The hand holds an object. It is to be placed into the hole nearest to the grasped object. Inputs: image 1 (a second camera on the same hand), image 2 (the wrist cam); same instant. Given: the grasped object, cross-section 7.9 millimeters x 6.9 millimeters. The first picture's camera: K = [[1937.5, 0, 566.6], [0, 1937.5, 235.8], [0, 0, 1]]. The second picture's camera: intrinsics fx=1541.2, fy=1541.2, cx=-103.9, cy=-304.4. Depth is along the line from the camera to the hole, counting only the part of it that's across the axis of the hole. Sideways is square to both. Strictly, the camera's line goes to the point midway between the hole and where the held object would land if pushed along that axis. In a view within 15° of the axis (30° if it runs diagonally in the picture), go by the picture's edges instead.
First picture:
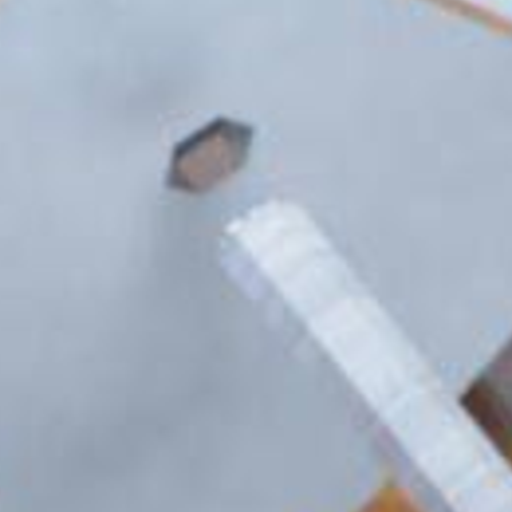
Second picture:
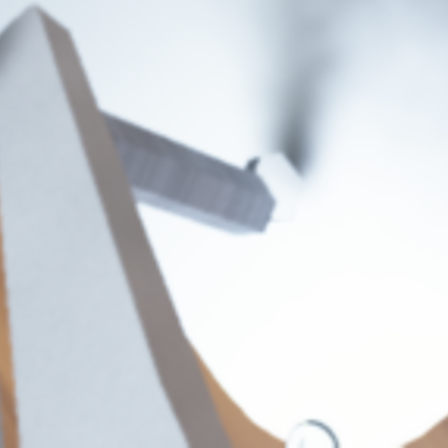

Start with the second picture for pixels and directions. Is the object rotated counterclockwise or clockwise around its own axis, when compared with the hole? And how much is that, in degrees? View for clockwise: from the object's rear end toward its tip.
1° clockwise

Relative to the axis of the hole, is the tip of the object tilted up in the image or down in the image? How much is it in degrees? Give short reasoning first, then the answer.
Tip at (249, 206)
20 mm back along its center line: (164, 174)
If it were straight, that would be at (177, 222)
The difference has a component of 50.3 px up in the image
At about 9.59 px/mm, that's 50.3 / 9.59 = 5.2 mm
Its rear end leans asin(5.2 / 20) = 15° that way, so its tip points down in the image
Final answer: 15° down

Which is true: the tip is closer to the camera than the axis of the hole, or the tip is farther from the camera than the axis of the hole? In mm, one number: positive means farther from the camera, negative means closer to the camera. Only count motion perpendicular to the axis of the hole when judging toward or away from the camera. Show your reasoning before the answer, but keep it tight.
The second picture: tip at (249, 206), hole at (270, 188)
The first picture: tip at (253, 225), hole at (210, 156)
Let g be the gap along the axis, d the offset away from the second picture's camera, and s the offset downward in the second picture
s ≈ 1.4 mm
In the second picture it looks 3.0 mm out along the axis: 0.38 g + 0.92 d - 0.01 s = 3.0
In the first picture it looks 6.7 mm out along the axis: 0.8 g + 0.01 d - 0.6 s = 6.7
Solving: g = 9.4 mm, d = -0.6 mm
Final answer: -0.6

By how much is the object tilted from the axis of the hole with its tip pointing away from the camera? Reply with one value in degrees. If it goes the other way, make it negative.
-2

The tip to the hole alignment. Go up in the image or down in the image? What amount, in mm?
1.4 mm up
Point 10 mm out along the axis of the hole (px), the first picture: (268, 233)
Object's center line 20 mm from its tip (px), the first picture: (400, 408)
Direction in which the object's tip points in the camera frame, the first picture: [-0.63, -0.74, 0.23]
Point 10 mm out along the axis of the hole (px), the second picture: (239, 195)
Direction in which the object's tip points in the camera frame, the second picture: [0.63, 0.40, 0.67]
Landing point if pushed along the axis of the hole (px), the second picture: (278, 199)
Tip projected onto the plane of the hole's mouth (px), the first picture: (197, 152)
